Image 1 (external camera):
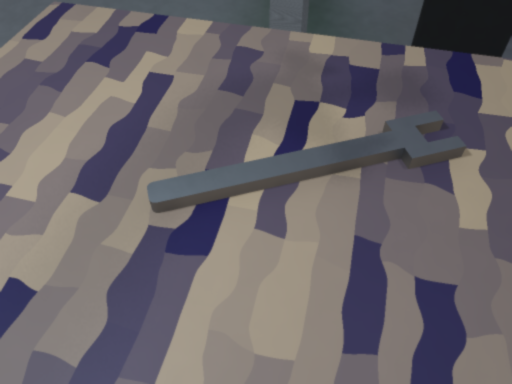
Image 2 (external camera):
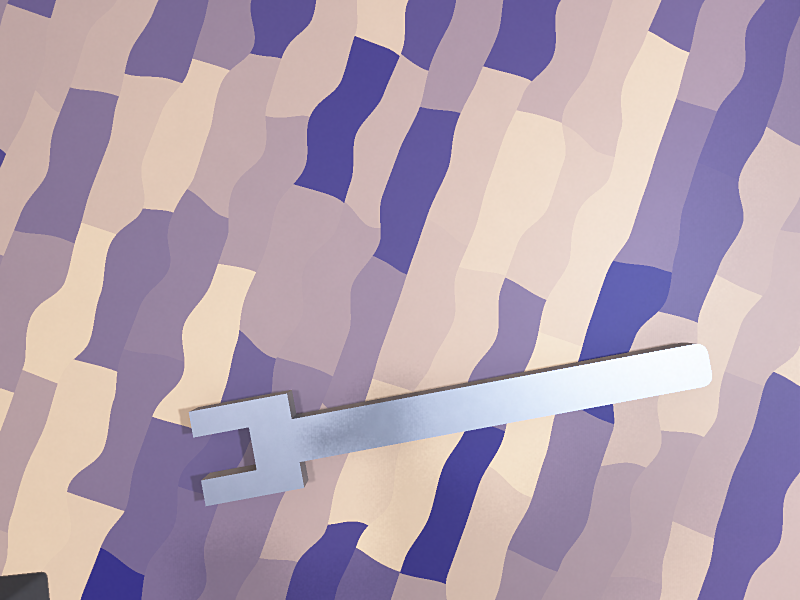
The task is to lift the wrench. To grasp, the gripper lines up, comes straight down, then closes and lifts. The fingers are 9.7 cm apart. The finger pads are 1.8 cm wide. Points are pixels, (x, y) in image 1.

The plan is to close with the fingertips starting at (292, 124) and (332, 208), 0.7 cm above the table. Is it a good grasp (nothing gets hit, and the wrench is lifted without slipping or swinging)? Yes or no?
Yes
